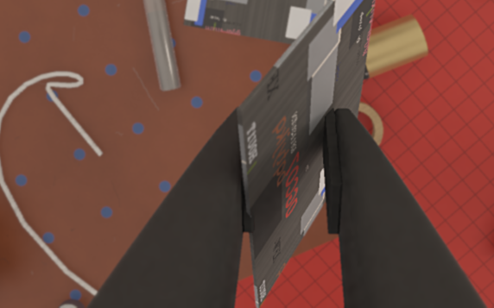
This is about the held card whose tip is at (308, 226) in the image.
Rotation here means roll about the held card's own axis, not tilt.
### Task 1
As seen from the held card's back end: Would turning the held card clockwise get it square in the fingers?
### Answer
no
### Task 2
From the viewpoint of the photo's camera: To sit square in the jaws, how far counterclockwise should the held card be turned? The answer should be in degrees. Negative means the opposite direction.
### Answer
30
